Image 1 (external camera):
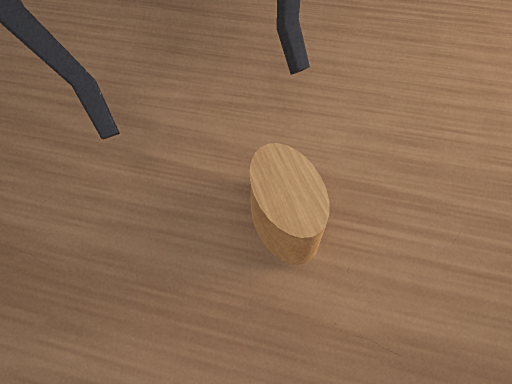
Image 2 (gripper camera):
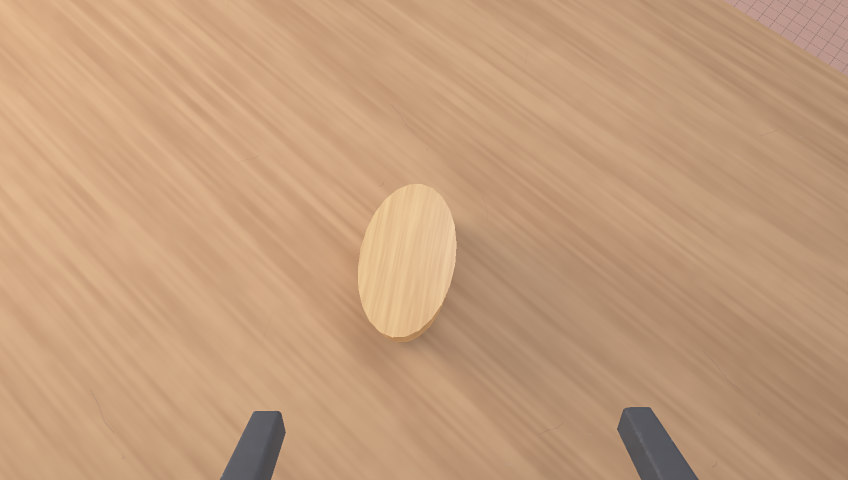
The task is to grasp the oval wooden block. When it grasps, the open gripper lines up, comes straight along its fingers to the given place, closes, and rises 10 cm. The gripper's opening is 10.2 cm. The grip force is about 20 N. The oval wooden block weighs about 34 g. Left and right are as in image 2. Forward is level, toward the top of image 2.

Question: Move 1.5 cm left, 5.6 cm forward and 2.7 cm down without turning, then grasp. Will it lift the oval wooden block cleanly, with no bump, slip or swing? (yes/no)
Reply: yes
